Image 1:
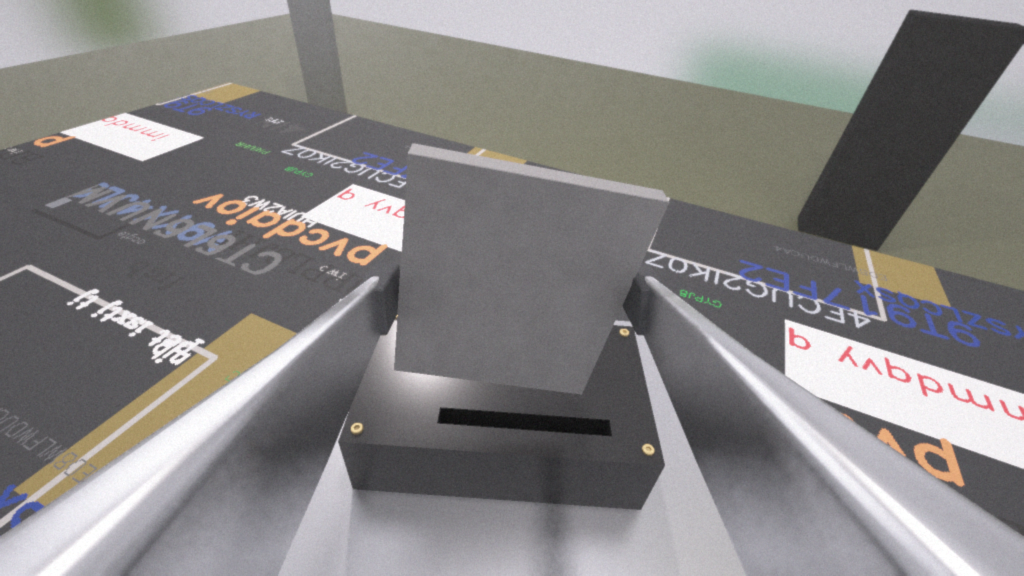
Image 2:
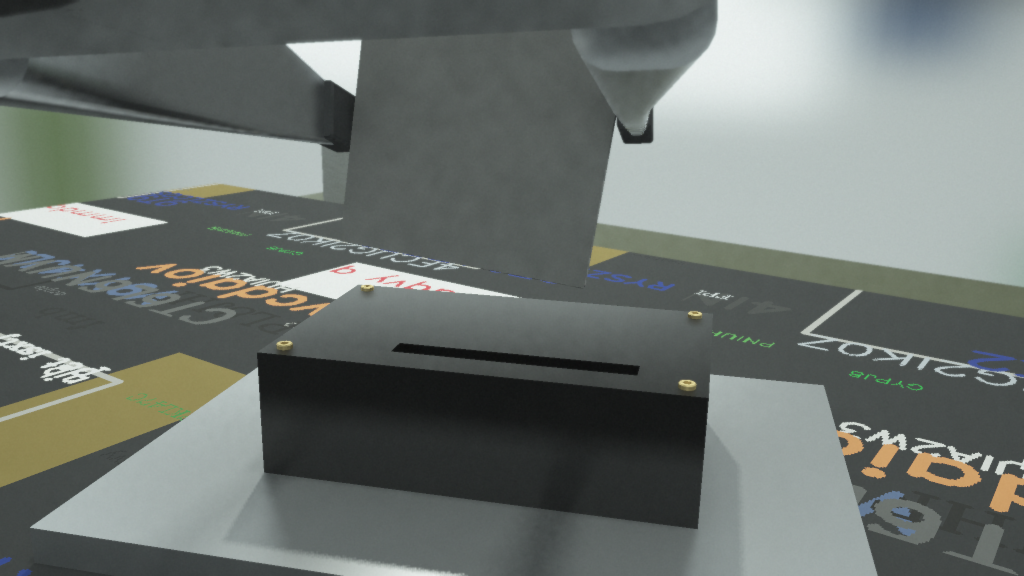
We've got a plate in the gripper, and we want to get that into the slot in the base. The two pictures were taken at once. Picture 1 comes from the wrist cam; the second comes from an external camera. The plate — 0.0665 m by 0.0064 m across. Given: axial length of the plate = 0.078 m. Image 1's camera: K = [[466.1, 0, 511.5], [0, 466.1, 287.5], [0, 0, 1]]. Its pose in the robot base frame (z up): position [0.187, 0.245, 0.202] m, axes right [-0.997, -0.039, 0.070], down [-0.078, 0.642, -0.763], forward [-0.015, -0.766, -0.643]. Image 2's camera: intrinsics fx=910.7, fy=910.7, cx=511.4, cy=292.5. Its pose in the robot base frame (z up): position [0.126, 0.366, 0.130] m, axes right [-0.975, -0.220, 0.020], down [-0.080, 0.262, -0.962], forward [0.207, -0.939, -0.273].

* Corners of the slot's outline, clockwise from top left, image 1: [440, 407], [609, 419], [612, 436], [436, 423]
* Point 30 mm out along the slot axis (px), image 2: [515, 250]
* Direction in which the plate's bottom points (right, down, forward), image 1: [-0.20, 0.77, 0.61]
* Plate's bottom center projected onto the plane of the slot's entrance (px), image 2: [461, 353]
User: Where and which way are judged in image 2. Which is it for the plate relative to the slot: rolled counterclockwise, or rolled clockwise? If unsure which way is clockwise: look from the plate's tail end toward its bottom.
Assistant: Counterclockwise
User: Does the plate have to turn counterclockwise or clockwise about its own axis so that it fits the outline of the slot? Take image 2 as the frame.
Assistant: Clockwise
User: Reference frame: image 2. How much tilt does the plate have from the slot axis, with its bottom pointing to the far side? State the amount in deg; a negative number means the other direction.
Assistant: 0
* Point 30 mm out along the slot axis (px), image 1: [532, 371]
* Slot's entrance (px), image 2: [513, 358]
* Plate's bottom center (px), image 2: [462, 262]
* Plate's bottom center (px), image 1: [490, 376]
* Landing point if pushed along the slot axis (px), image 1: [487, 418]
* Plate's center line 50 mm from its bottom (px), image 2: [489, 71]
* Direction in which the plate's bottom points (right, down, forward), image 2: [-0.15, 0.95, 0.26]
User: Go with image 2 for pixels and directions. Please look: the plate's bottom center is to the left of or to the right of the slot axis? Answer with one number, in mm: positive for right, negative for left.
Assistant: -14
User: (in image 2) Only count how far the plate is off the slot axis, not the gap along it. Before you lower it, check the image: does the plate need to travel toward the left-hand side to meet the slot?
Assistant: No
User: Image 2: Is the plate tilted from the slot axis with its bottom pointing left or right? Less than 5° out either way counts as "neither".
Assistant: Left
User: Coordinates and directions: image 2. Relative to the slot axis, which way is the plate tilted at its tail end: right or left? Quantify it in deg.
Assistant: Right, 8°
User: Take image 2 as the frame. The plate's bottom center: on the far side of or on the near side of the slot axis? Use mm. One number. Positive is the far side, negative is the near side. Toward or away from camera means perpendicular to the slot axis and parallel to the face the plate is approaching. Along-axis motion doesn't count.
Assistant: 4
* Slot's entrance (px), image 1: [524, 421]
